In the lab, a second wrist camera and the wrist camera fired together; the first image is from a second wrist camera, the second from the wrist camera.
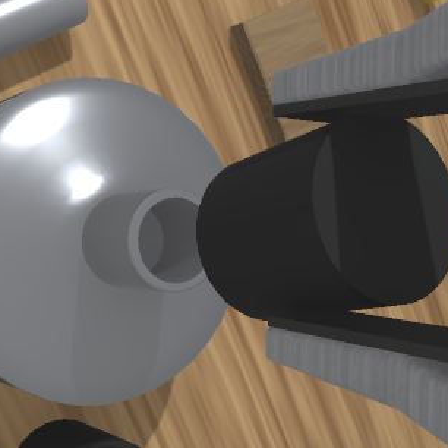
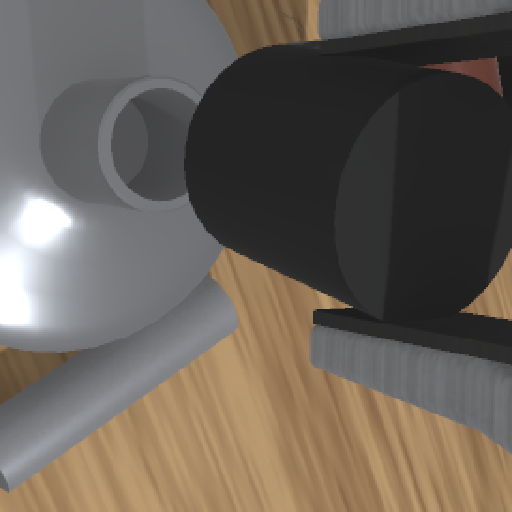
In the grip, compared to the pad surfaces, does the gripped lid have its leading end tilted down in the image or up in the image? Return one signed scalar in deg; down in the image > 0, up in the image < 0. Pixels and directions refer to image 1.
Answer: 10.7

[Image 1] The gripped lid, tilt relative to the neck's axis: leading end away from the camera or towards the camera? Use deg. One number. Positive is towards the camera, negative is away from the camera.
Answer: -0.6

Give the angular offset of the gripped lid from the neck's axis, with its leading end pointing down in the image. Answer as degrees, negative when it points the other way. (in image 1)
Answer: 8.4

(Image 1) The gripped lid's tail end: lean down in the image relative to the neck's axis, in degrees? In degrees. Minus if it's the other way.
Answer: -8.4

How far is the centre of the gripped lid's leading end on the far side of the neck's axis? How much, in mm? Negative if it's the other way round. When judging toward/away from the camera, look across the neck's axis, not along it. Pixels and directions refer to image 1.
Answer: -0.1
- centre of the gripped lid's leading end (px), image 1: x=266, y=238
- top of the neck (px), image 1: x=176, y=240
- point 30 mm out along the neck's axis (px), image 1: x=278, y=239
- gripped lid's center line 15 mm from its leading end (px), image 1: x=328, y=222
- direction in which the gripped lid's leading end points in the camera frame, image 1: [-0.58, 0.16, 0.80]
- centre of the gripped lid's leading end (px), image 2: x=277, y=152
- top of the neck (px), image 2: x=162, y=144
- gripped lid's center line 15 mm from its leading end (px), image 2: x=358, y=177
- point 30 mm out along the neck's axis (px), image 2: x=290, y=151
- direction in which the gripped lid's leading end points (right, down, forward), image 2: [-0.60, -0.21, 0.78]
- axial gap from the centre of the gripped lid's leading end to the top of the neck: 27.1 mm
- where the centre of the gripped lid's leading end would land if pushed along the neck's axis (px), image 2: x=163, y=145
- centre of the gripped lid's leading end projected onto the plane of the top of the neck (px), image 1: x=175, y=239
